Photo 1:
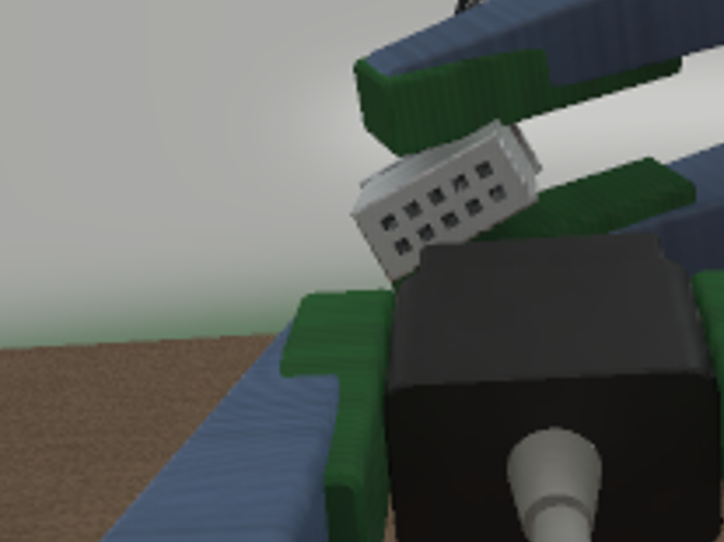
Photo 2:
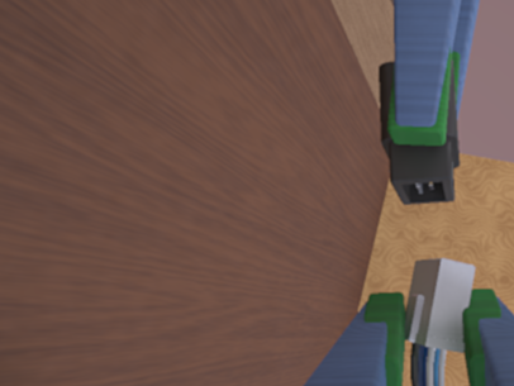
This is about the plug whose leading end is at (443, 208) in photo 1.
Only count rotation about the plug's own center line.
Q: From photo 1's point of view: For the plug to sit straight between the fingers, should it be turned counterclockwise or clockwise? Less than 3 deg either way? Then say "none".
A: Clockwise
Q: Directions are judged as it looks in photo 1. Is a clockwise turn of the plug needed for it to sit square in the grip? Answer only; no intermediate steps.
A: Yes
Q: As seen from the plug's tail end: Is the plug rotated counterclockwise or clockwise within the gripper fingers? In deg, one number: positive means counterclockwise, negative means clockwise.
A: -21.8
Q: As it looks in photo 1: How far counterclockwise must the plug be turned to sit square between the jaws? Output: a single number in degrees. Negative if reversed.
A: -21.8
